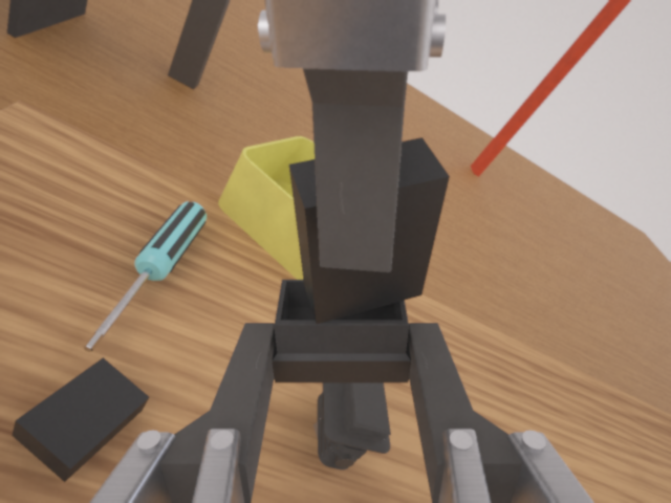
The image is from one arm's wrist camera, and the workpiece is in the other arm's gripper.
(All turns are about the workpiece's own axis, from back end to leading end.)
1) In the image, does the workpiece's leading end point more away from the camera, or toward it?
Away
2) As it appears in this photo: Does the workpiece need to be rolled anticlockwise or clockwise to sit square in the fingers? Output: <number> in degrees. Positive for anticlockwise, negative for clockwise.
-24.4
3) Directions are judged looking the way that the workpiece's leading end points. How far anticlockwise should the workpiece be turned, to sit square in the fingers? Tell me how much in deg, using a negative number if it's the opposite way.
-24.4
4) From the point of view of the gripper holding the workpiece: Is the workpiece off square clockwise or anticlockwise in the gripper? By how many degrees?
Anticlockwise, 24.4°
